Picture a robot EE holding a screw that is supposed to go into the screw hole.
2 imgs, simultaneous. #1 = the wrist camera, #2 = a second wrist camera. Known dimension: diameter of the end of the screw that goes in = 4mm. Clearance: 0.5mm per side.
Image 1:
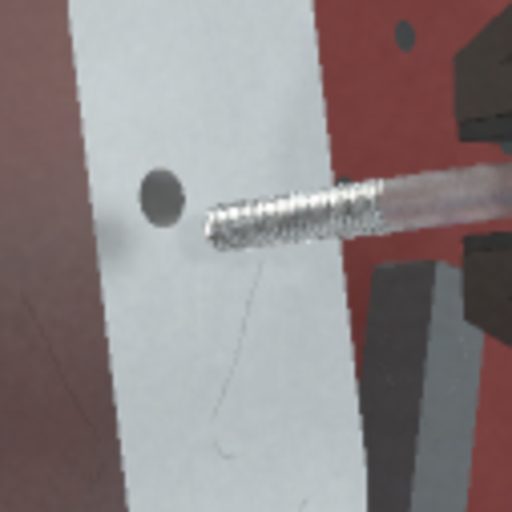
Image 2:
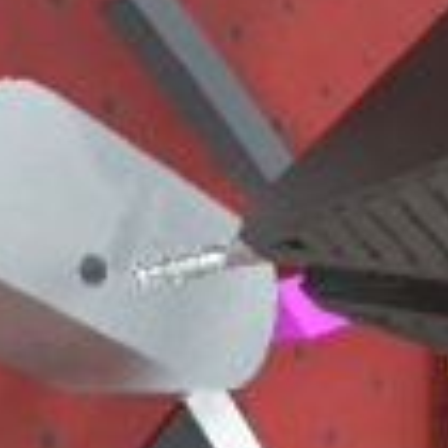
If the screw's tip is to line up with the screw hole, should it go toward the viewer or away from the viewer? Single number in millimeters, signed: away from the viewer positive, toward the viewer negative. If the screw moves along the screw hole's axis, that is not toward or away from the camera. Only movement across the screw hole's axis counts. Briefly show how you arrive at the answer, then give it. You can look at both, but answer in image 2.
Image 2: leading end at [139, 276], screw hole at [93, 270]
Image 1: leading end at [219, 228], screw hole at [162, 198]
Let g be the gap along the axis, d the offset away from image 2's camera, and s the offset downward in image 2
s ≈ 1.7 mm
In image 2 it looks 6.2 mm out along the axis: 0.66 g + 0.75 d - 0.01 s = 6.2
In image 1 it looks 3.0 mm across the axis (down is positive): 0.87 d + 0.49 s = 3.0
Solving: g = 6.6 mm, d = 2.5 mm
=> -2.5
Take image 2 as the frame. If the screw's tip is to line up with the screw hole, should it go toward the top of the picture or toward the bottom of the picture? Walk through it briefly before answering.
Leading end at [139, 276], screw hole at [93, 270]
Gap along the axis ≈ 6.7 mm
Pushed straight in, it lands at [108, 280]
Its miss has a component of 11.7 px toward the bottom of the picture
Scale that way ≈ 6.99 px/mm
Offset = 11.7 / 6.99 = 1.7 mm
=> up
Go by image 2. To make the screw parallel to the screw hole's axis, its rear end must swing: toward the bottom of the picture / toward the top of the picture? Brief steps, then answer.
Leading end at [139, 276]
10 mm back along its center line: [192, 264]
If it were straight, that would be at [192, 269]
The difference has a component of 4.9 px toward the top of the picture
At about 7.6 px/mm, that's 4.9 / 7.6 = 0.6 mm
Its rear end leans asin(0.6 / 10) = 3° that way, so its leading end points toward the bottom of the picture
=> down
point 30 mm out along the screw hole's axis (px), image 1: [447, 160]
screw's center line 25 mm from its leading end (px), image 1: [482, 192]
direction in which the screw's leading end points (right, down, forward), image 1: [-0.65, 0.08, 0.76]
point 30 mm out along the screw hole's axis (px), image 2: [255, 247]
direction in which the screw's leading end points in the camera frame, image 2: [-0.60, 0.13, 0.79]
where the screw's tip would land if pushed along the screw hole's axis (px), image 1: [164, 234]
